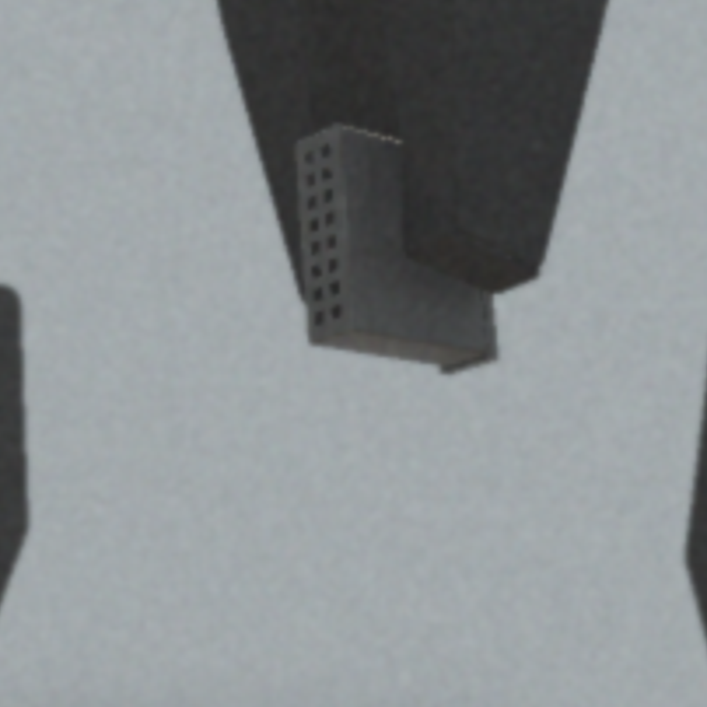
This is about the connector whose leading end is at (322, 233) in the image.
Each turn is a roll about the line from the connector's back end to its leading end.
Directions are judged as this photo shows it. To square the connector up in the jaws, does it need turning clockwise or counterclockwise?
counterclockwise
